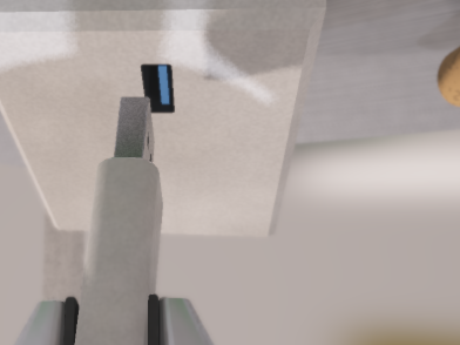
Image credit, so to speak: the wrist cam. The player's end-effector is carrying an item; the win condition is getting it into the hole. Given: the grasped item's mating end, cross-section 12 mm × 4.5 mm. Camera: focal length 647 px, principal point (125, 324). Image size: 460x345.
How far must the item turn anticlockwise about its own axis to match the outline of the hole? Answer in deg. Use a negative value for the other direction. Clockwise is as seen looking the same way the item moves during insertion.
0
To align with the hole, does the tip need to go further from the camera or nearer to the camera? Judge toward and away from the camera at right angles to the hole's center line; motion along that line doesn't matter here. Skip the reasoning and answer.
Further
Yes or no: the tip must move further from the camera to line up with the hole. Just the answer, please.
Yes
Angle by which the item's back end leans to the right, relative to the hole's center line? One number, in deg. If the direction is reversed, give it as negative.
0
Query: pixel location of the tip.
(138, 120)
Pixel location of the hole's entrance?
(158, 89)
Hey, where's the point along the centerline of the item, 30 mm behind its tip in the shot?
(120, 292)
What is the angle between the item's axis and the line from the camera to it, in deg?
54°
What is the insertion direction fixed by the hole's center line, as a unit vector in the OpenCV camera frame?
[0.09, -0.95, 0.31]
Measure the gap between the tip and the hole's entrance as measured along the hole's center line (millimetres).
9.5 mm
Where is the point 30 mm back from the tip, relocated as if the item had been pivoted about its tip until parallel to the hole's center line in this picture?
(120, 292)
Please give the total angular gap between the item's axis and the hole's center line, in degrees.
0°
